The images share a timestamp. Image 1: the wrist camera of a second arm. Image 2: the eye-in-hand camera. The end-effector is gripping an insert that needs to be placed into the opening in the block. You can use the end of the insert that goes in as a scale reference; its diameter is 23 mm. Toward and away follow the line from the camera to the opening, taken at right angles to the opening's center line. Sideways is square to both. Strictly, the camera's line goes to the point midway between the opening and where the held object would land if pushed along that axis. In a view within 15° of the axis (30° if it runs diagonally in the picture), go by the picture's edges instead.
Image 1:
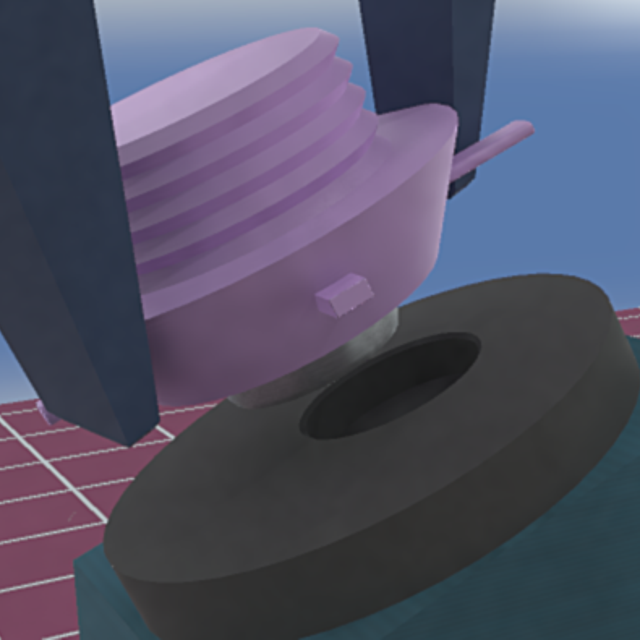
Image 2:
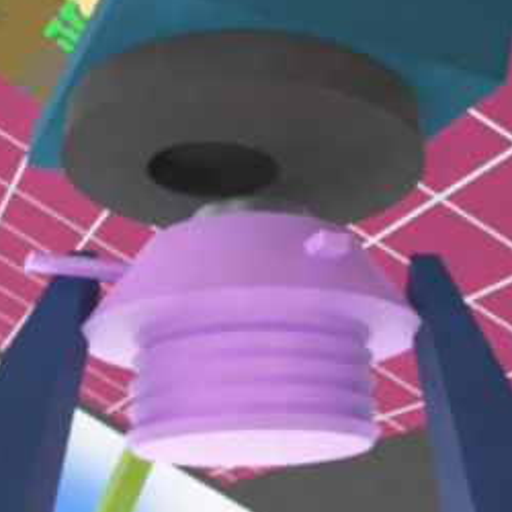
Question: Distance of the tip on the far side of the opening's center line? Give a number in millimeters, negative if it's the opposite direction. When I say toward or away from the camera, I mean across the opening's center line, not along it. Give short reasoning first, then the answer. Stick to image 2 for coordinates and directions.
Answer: Image 2: tip at (252, 220), opening at (213, 172)
Image 1: tip at (316, 357), opening at (390, 383)
Let g be the gap along the axis, d the offset away from image 2's camera, and s the offset to the right in image 2
s ≈ 7.6 mm
In image 2 it looks 8.3 mm out along the axis: 0.91 g + 0.42 d - 0.01 s = 8.3
In image 1 it looks -6.6 mm across the axis (right is positive): -0.61 d - 0.79 s = -6.6
Solving: g = 8.8 mm, d = 1.0 mm
=> 1.0
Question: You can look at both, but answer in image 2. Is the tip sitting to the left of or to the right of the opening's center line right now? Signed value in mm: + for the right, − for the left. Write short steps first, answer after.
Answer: Tip at (252, 220), opening at (213, 172)
Gap along the axis ≈ 8.8 mm
Pushed straight in, it lands at (253, 175)
Its miss has a component of 40.3 px to the right
Scale that way ≈ 5.3 px/mm
Offset = 40.3 / 5.3 = 7.6 mm
=> 7.6
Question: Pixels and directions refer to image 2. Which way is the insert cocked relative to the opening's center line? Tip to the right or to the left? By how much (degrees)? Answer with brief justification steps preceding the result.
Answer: Tip at (252, 220)
30 mm back along its center line: (253, 404)
If it were straight, that would be at (248, 404)
The difference has a component of 4.6 px to the right
At about 6.29 px/mm, that's 4.6 / 6.29 = 0.7 mm
Its rear end leans asin(0.7 / 30) = 1° that way, so its tip points to the left
=> 1 degree left
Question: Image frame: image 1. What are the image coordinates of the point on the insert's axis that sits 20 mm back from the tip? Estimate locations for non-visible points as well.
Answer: (240, 218)
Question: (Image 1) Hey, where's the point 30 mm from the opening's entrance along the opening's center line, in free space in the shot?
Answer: (287, 177)
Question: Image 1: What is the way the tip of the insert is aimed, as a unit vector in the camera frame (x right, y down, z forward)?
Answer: [0.37, 0.87, 0.33]
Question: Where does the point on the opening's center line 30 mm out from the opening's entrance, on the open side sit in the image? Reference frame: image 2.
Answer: (203, 342)
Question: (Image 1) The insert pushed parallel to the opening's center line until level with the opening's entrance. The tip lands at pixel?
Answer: (347, 417)
